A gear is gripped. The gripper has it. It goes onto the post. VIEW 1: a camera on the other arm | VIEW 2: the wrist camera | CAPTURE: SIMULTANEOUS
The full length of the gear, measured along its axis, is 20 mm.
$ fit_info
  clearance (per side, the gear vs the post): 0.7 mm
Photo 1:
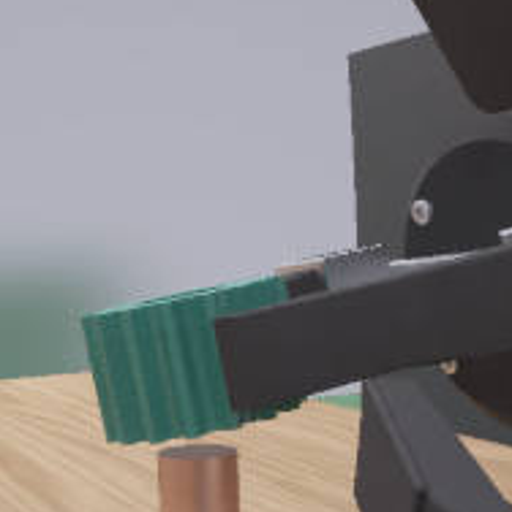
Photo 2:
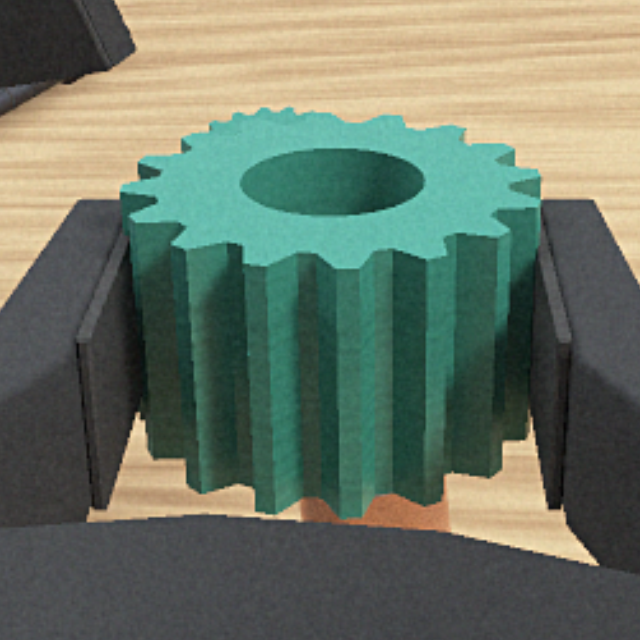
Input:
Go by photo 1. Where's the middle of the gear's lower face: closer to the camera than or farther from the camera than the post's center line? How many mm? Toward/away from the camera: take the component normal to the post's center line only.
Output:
closer, 1.3 mm

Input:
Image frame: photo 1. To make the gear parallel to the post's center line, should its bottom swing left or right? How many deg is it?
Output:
left, 9 deg

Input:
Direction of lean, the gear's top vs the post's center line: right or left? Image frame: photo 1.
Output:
left

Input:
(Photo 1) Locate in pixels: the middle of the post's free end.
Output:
(197,451)

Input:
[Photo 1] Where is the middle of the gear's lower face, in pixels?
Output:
(206,419)

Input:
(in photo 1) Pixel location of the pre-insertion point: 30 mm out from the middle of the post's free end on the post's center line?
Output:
(189,260)

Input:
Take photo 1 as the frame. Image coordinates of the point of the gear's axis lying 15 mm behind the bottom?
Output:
(187,325)

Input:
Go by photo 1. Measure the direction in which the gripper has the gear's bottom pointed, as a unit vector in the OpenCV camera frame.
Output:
[0.21, 0.97, 0.14]

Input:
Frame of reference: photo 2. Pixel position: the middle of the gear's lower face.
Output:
(336,405)

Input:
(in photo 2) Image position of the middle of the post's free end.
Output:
(366,447)

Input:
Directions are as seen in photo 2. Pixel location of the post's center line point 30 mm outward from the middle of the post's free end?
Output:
(325,129)

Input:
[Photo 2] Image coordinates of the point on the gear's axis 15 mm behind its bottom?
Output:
(333,237)

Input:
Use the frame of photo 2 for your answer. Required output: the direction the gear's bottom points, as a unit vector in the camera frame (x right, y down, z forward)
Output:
[0.00, 0.91, 0.41]

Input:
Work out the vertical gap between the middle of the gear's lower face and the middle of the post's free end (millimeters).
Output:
5.3 mm

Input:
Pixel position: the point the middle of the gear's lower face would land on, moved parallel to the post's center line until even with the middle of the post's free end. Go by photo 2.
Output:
(343,455)

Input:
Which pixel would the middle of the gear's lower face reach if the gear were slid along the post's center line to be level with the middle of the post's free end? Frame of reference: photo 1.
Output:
(208,452)
